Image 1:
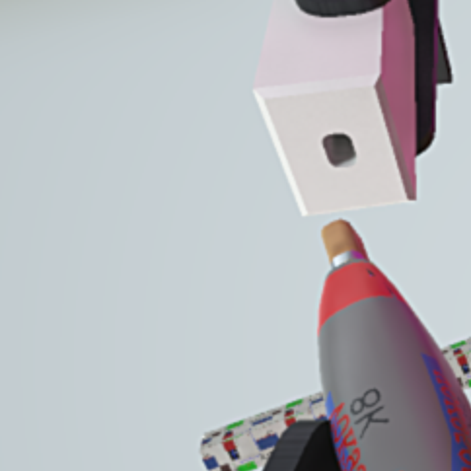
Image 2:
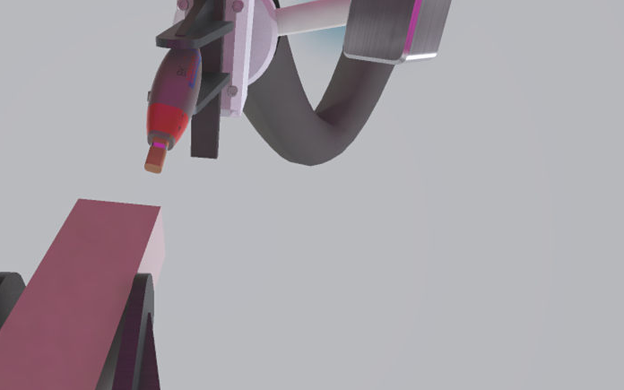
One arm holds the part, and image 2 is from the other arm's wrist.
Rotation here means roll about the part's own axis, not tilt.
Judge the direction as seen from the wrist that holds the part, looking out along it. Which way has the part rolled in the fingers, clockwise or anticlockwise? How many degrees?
14° anticlockwise

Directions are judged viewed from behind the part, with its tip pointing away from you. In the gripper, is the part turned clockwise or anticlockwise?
anticlockwise

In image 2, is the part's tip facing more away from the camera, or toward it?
toward

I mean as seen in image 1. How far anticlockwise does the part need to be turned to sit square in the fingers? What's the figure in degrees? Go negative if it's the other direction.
-14

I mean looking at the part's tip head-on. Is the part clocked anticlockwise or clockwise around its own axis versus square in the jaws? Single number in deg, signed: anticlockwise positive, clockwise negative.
-14
